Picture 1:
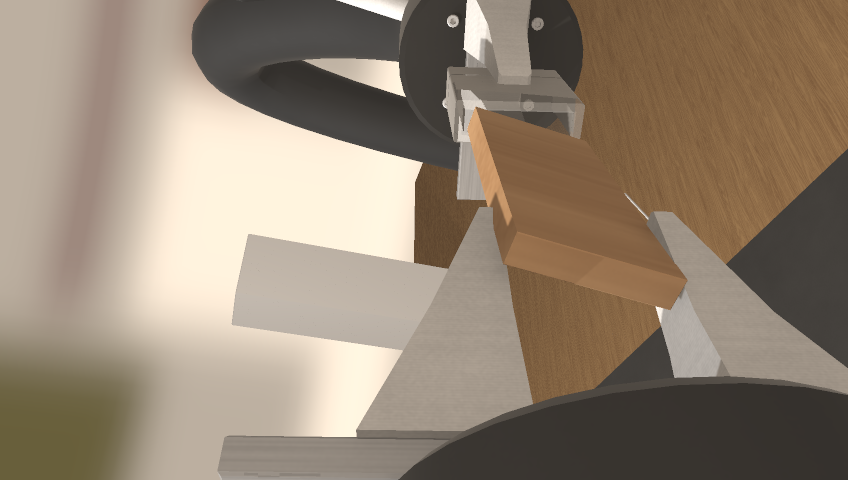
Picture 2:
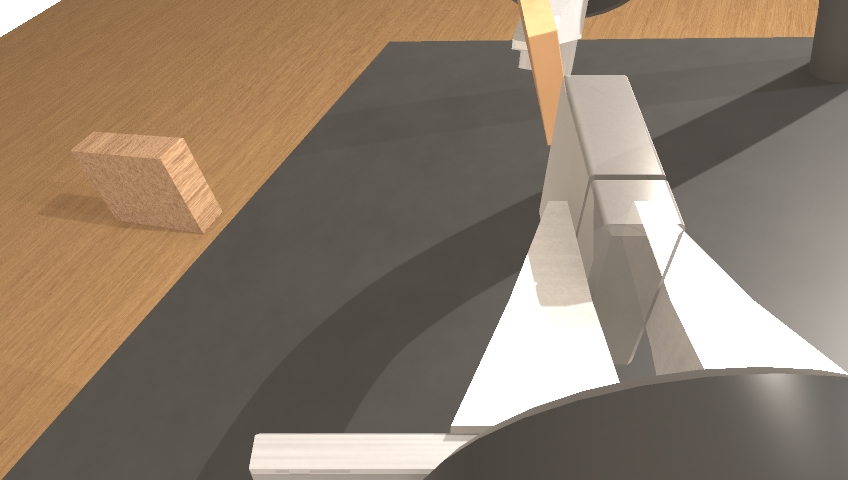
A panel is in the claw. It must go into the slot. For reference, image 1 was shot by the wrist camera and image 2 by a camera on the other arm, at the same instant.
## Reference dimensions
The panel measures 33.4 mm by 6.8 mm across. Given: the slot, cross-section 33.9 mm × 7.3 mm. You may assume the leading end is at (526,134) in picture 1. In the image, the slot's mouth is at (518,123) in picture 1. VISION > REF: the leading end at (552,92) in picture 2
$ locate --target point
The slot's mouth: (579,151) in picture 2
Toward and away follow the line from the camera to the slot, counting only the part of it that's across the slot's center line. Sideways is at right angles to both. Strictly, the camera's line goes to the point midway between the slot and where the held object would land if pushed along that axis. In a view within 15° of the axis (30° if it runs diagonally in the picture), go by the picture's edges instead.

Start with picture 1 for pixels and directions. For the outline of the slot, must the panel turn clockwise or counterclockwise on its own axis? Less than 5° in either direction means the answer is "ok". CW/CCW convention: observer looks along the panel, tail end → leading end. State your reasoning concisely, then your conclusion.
Across its leading end, its midline runs from (522,145) to (531,123)
Matched to the slot, that would run from (525,146) to (528,123)
So it's rolled about 16° clockwise
=> Counterclockwise

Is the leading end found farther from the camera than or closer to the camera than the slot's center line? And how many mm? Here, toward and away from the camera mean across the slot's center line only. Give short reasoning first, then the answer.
Picture 1: leading end at (526,134), slot at (518,123)
Picture 2: leading end at (552,92), slot at (579,151)
Let g be the gap along the axis, d the offset away from picture 1's camera, and s the offset to the right in picture 1
s ≈ 0.6 mm
In picture 1 it looks 4.0 mm out along the axis: 0.34 g + 0.94 d = 4.0
In picture 2 it looks 16.1 mm out along the axis: 0.65 g - 0.6 d - 0.47 s = 16.1
Solving: g = 21.8 mm, d = -3.6 mm
=> Closer, 3.6 mm

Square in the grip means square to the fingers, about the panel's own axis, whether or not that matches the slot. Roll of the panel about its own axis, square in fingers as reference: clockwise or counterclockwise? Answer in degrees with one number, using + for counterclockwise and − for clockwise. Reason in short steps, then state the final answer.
Across its leading end, its midline runs from (522,145) to (531,123)
Square in the fingers, that would run from (525,146) to (528,123)
So it's rolled about 16° clockwise
=> -16
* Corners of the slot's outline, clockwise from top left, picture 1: (465,110), (573,113), (570,136), (463,132)
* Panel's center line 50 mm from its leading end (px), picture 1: (564,208)
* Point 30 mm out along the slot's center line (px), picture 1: (535,156)
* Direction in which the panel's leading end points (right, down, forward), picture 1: [-0.02, -0.46, 0.89]
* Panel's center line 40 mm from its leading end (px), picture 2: (533,15)
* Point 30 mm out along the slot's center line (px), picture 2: (560,79)
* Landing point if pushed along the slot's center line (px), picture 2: (565,146)
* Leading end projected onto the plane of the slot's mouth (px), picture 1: (515,112)
